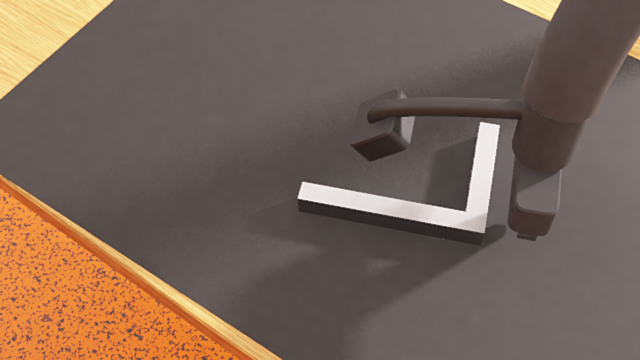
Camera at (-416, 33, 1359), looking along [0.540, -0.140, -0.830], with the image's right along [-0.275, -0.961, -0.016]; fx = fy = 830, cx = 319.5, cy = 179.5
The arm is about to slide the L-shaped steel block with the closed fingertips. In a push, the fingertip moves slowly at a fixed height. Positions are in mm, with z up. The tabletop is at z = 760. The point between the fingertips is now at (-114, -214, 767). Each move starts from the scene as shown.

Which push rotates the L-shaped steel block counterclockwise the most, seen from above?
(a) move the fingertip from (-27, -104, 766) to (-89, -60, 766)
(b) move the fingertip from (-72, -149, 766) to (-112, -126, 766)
(a)

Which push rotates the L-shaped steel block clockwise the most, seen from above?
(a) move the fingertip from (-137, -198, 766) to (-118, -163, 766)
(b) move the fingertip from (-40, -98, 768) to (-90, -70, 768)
(a)

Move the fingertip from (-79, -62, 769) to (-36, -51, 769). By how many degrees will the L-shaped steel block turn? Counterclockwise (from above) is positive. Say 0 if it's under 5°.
-11

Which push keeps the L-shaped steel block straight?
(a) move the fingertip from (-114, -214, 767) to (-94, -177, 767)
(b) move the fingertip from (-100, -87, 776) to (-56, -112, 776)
(a)

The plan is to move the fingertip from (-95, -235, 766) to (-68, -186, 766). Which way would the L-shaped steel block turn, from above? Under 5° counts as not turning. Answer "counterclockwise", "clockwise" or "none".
counterclockwise

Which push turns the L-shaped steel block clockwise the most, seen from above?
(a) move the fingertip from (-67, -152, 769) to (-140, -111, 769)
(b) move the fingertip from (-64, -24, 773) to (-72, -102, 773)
(b)

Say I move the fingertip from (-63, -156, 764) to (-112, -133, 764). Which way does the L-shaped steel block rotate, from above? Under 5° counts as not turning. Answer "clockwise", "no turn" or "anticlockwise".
no turn

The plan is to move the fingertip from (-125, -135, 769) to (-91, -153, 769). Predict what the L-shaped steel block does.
It slides, and turns counterclockwise by about 10° (seen from above).

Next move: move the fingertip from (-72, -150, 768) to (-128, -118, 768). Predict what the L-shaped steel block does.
It slides along with almost no turn.

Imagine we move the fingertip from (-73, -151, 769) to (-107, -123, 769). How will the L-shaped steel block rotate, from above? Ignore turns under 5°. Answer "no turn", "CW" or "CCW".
no turn

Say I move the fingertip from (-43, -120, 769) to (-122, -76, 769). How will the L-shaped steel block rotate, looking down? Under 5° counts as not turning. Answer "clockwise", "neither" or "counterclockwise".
counterclockwise
